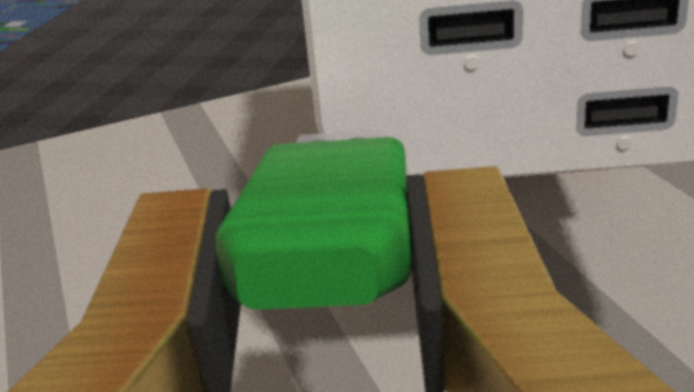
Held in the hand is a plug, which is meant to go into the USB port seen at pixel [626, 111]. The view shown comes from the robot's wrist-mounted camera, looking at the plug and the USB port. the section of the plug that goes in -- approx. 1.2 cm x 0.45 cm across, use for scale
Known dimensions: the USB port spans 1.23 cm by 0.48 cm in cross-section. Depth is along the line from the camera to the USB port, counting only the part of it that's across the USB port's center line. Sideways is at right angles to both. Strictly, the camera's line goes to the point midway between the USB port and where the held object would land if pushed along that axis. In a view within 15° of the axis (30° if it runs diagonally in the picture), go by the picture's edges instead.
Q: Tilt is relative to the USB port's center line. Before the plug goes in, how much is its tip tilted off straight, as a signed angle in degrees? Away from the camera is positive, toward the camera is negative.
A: +14°
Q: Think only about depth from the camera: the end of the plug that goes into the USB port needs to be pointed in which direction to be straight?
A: Toward the camera
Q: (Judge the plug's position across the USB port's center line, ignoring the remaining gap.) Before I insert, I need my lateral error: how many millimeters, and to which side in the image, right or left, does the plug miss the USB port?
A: 40 mm, left
